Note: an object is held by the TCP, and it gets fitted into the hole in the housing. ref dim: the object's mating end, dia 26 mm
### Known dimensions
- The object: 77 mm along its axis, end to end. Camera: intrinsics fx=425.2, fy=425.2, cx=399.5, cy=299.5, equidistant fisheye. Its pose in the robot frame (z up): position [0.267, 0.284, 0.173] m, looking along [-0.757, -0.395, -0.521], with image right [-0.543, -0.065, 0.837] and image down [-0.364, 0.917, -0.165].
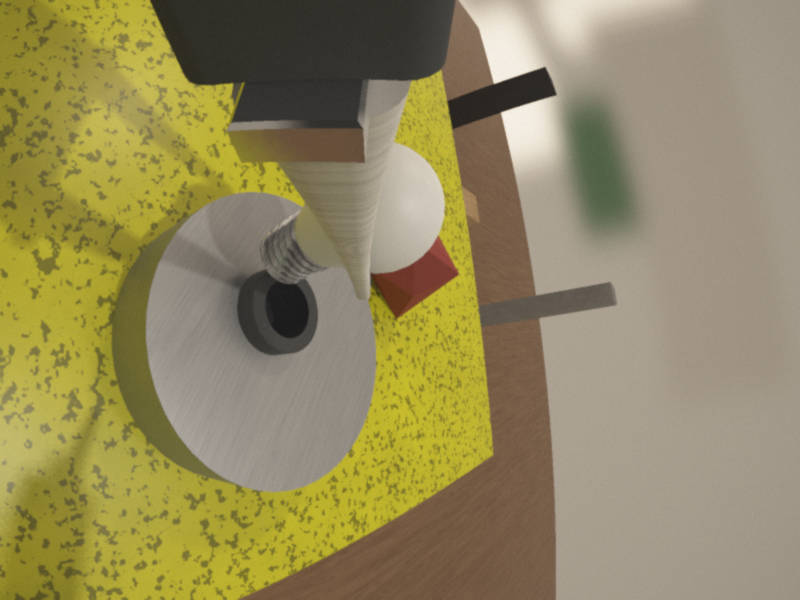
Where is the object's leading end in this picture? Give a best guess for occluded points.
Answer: (283, 256)
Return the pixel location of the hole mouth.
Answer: (288, 308)
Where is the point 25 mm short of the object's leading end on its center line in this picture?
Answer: (321, 235)
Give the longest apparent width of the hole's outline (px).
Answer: 59 px
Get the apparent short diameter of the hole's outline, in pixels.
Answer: 42 px
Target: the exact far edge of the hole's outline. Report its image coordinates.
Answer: (307, 301)
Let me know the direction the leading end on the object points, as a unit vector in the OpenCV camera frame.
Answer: [-0.76, 0.24, 0.60]
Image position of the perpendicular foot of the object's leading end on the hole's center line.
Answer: (302, 305)
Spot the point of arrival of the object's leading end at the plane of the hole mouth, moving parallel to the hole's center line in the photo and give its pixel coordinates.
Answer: (269, 261)
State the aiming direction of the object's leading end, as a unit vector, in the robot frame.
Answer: [-0.13, 0.03, -0.99]
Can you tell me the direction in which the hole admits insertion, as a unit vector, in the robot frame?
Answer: [0.00, 0.00, -1.00]
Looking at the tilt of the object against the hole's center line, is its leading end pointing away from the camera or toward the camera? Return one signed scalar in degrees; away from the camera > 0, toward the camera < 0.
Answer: 5
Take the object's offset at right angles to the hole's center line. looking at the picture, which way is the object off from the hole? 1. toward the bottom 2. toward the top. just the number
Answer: 2
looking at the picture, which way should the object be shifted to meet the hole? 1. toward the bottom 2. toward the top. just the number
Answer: 1
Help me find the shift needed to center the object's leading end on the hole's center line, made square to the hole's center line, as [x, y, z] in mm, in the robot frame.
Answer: [-15.6, 16.7, 0.0]
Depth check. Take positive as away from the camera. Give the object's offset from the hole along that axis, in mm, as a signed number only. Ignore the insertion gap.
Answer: -3.2
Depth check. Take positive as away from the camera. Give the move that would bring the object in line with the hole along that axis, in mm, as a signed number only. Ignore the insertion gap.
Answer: +3.2
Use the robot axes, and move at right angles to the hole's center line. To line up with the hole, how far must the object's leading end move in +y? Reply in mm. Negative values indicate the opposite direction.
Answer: 16.7
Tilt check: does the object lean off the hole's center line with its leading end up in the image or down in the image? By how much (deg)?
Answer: Down, 6°
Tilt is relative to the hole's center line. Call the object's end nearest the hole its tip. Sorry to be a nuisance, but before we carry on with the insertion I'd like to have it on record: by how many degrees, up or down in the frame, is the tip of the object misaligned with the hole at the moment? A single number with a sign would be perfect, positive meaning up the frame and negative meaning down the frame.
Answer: -6°
